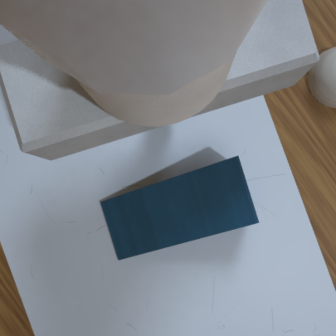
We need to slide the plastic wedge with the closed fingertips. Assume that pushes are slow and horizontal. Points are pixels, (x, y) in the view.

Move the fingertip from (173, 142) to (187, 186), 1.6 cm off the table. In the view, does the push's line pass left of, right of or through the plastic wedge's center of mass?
Through it

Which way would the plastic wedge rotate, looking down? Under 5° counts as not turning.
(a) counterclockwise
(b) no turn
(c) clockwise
b
